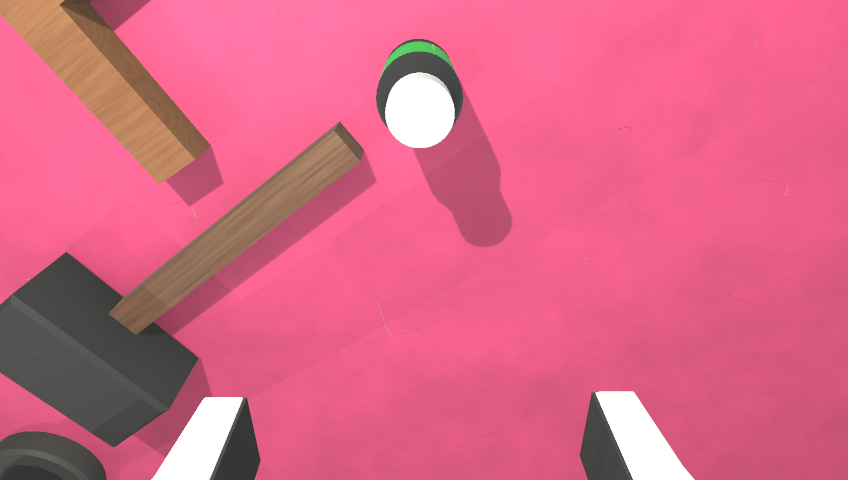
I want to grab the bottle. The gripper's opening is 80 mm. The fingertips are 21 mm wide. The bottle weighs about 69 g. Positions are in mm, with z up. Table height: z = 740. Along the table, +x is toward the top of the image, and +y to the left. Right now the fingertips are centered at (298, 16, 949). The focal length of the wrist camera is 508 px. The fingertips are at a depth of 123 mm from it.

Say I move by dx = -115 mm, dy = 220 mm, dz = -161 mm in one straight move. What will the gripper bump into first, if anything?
The mallet

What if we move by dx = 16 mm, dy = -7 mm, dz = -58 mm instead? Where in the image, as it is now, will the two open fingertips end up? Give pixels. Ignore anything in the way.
(318, 256) and (561, 253)

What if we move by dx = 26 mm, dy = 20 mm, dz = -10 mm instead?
(166, 317) and (505, 313)

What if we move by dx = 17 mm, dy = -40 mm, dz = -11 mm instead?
(421, 344) and (744, 339)

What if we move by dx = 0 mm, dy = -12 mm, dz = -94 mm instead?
(349, 247) and (546, 245)

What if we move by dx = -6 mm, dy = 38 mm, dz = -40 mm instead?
(172, 345) and (426, 342)
